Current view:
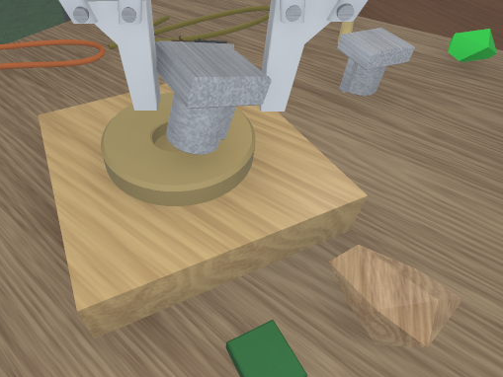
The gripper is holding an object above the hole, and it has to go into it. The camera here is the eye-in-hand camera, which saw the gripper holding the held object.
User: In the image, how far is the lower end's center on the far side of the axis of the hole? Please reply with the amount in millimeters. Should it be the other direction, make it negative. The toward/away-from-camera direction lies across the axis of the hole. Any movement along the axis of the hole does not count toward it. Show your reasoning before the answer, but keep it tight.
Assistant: Lower end at (192, 139), hole at (176, 134)
Gap along the axis ≈ 7.0 mm
Pushed straight in, it lands at (192, 152)
Its miss has a component of 18.6 px nearer to the camera
Scale that way ≈ 1.44 px/mm
Offset = 18.6 / 1.44 = 12.9 mm
Answer: -12.9

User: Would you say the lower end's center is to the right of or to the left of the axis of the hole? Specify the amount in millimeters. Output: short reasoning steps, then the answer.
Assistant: Lower end at (192, 139), hole at (176, 134)
Gap along the axis ≈ 7.0 mm
Pushed straight in, it lands at (192, 152)
Its miss has a component of 15.0 px to the right
Scale that way ≈ 2.24 px/mm
Offset = 15.0 / 2.24 = 6.7 mm
Answer: right, 6.7 mm

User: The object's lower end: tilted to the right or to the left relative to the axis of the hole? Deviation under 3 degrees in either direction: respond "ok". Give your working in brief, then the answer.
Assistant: Lower end at (192, 139)
30 mm back along its center line: (209, 71)
If it were straight, that would be at (190, 74)
The difference has a component of 19.3 px to the right
At about 2.77 px/mm, that's 19.3 / 2.77 = 7.0 mm
Its rear end leans asin(7.0 / 30) = 13° that way, so its lower end points to the left
Answer: left

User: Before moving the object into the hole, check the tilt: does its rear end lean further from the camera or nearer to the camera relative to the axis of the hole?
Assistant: further
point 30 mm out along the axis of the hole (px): (172, 74)
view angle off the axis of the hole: 52 degrees
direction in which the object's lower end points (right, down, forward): [-0.20, 0.76, 0.62]
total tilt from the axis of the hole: 15 degrees
